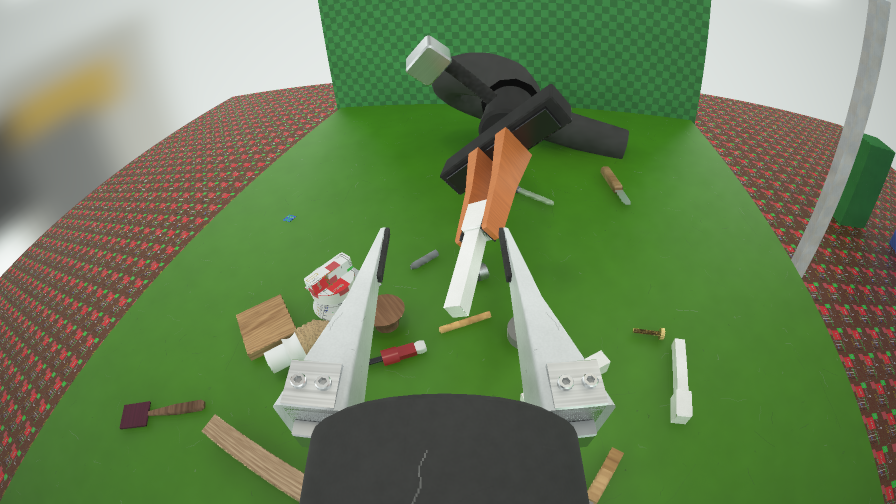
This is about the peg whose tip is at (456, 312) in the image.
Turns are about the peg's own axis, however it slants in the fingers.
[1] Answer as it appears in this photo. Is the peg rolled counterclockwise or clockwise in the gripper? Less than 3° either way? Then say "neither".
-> clockwise
